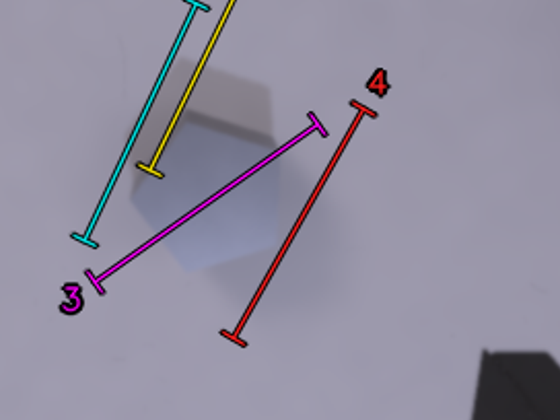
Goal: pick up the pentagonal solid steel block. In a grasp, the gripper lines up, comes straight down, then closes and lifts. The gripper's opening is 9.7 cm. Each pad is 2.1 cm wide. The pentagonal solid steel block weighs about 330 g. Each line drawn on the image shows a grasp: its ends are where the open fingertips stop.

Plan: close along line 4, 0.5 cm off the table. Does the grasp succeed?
No.
